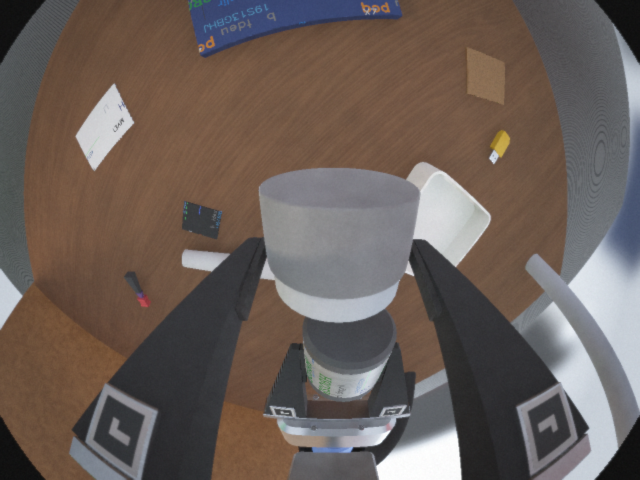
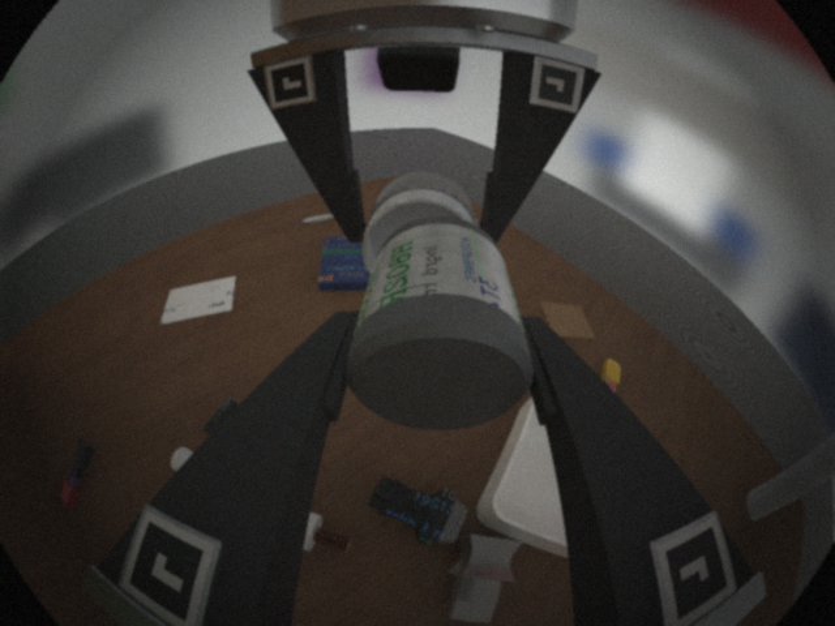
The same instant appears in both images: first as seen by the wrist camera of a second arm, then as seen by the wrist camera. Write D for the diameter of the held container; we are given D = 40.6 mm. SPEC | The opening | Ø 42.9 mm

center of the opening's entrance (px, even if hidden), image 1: (336, 277)
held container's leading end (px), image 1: (350, 324)
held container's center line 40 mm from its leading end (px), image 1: (343, 367)
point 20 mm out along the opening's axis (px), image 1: (335, 313)
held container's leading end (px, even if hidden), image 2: (439, 272)
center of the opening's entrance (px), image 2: (420, 254)
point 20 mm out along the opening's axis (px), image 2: (419, 283)
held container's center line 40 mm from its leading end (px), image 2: (439, 378)
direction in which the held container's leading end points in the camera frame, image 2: [0.05, -0.68, 0.73]
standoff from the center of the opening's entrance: 21.3 mm
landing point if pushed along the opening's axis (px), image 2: (438, 242)
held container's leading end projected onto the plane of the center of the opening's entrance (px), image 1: (355, 286)

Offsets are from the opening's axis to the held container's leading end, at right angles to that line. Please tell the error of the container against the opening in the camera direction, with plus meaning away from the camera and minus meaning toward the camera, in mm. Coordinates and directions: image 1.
-4.9 mm

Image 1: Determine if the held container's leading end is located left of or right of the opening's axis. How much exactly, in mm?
right, 7.0 mm

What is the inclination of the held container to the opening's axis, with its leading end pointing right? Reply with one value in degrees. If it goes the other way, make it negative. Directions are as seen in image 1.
1

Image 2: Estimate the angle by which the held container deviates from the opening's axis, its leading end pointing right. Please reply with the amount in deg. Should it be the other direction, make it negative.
1

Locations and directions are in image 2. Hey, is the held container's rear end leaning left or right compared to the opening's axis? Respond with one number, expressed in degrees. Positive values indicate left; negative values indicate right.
1
